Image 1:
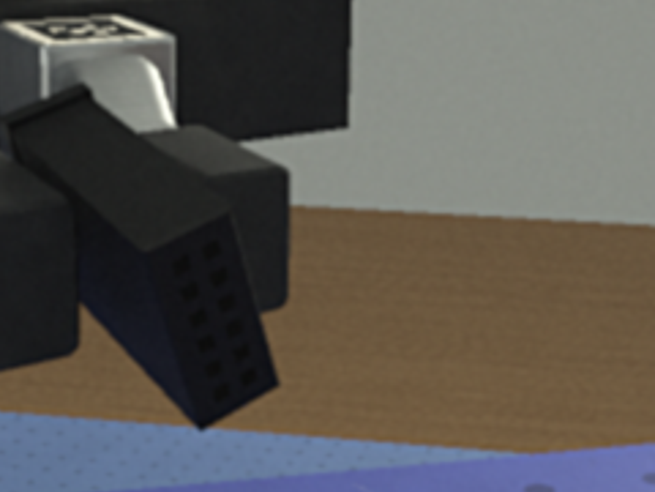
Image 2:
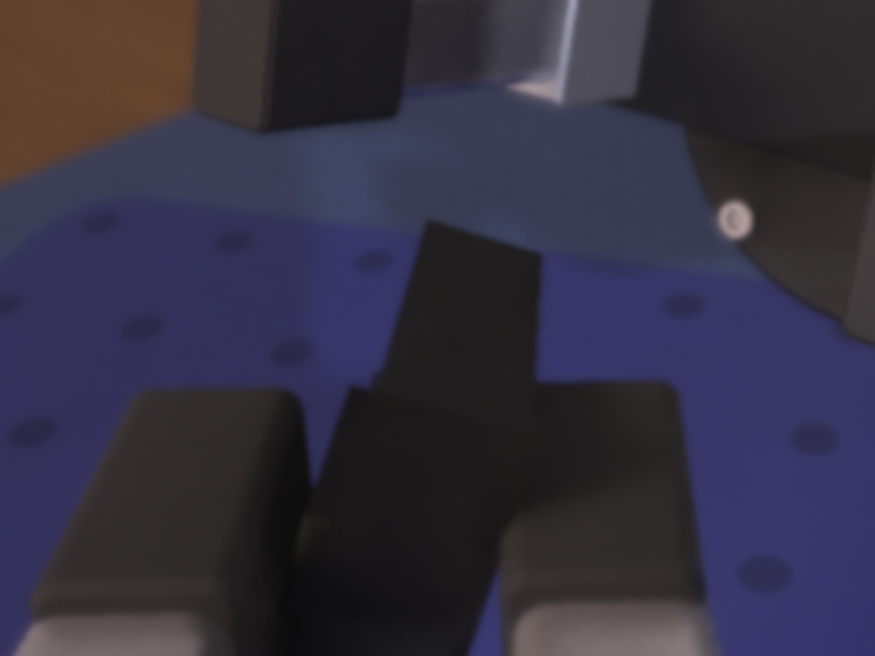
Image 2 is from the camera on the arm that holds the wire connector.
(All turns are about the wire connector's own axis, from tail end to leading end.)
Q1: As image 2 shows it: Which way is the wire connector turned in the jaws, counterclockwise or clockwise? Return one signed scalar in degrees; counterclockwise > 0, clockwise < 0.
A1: -18

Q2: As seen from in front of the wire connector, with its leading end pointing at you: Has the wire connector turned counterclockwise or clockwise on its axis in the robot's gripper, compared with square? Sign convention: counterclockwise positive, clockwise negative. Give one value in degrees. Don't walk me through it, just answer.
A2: 18

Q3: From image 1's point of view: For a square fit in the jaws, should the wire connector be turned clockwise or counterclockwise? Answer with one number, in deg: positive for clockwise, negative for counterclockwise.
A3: 18

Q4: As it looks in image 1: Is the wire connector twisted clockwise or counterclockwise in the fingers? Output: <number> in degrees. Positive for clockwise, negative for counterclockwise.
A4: -18
